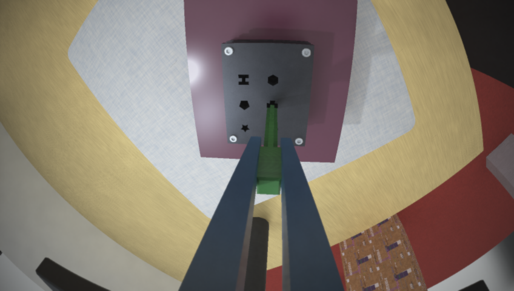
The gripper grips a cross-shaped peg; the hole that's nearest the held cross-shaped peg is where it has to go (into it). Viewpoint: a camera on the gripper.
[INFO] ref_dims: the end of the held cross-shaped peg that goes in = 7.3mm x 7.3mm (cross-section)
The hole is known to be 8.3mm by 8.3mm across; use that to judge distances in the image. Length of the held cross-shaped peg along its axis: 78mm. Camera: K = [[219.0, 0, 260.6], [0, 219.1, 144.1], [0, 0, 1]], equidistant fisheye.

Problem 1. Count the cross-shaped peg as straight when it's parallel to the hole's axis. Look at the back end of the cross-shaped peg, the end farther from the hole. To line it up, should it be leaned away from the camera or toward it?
Toward it
